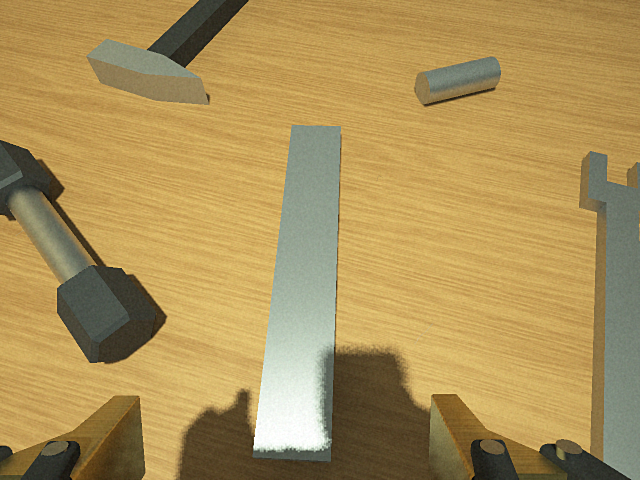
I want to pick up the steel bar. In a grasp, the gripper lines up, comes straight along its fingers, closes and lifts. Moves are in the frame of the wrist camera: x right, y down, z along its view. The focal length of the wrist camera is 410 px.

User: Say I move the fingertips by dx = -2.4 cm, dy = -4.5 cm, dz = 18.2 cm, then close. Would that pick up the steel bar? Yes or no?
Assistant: No

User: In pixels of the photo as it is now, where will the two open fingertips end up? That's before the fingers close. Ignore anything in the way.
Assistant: (219, 249) and (326, 248)

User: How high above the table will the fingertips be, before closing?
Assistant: 1.1 cm
